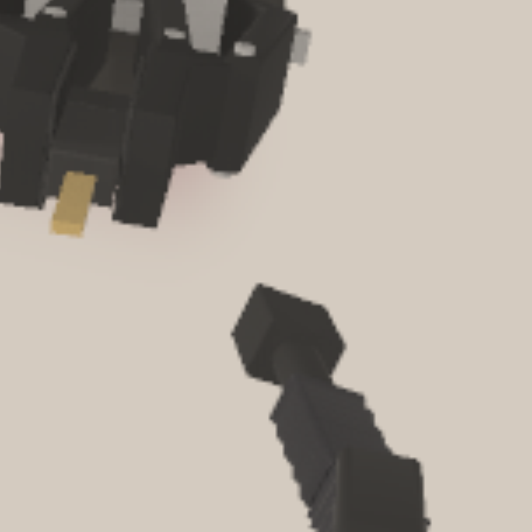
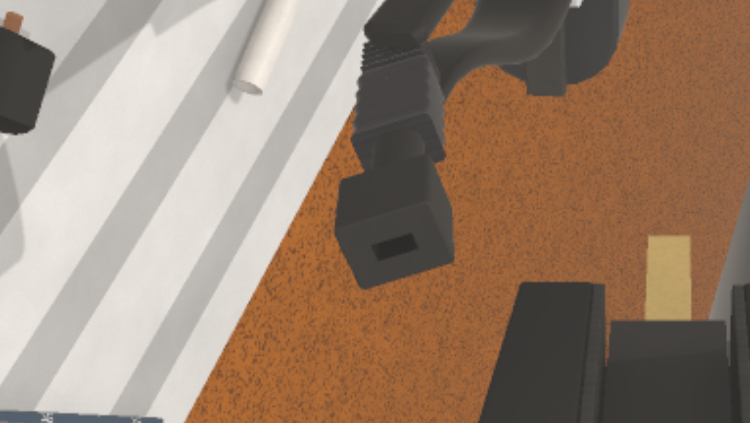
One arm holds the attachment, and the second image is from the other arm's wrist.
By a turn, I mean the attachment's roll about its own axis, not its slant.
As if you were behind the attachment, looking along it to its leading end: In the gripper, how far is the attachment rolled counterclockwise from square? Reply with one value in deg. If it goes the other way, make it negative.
-15
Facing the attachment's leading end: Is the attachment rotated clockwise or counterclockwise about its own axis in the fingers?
counterclockwise
